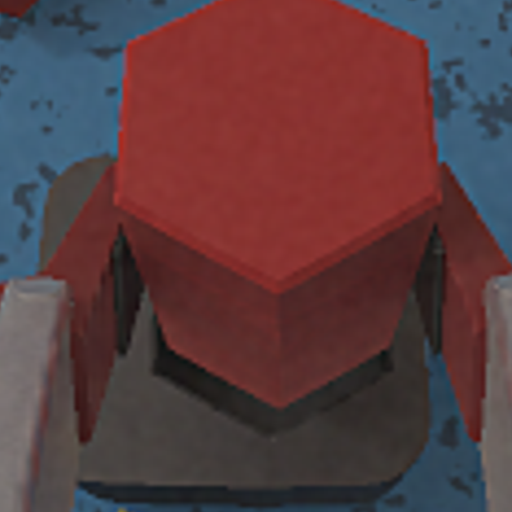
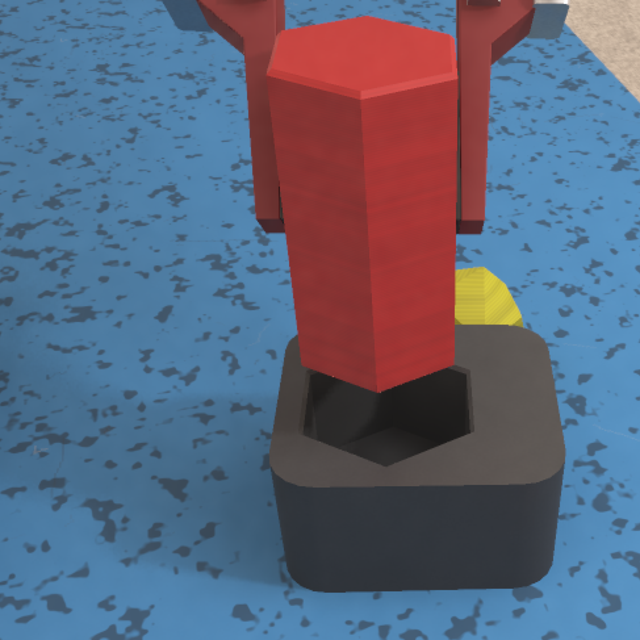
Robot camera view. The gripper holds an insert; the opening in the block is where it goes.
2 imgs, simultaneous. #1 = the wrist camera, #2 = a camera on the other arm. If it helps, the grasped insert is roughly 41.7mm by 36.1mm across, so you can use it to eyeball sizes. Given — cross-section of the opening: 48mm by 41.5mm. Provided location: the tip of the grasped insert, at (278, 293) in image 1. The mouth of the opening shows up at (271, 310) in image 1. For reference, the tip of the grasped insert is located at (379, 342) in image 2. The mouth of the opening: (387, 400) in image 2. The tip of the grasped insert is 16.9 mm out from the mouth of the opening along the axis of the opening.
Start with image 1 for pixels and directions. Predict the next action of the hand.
It's lined up and straight, so guide it straight in.

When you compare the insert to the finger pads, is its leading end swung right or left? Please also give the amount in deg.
0°

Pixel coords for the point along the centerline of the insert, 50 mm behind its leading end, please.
(277, 184)

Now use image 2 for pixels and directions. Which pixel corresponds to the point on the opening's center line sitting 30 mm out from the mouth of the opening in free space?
(383, 301)

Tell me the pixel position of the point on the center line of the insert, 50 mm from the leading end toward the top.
(369, 149)

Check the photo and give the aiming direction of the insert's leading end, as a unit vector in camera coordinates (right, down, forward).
[-0.05, 0.72, 0.69]

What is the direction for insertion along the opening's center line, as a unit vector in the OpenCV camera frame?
[-0.05, 0.72, 0.69]

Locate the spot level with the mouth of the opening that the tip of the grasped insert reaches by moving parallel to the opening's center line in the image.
(382, 396)

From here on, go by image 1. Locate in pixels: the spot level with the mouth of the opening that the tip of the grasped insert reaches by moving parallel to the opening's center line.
(278, 318)
